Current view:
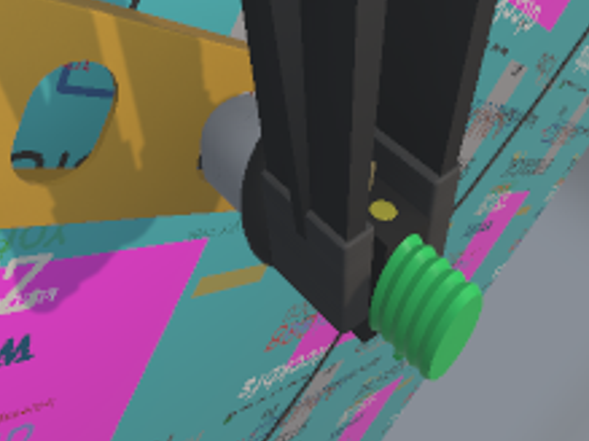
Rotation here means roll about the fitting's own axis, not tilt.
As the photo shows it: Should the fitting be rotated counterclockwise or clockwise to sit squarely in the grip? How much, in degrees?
counterclockwise, 8 degrees
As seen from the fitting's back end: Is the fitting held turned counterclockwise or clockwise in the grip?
clockwise
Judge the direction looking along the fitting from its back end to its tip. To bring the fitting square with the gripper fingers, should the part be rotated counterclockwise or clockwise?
counterclockwise
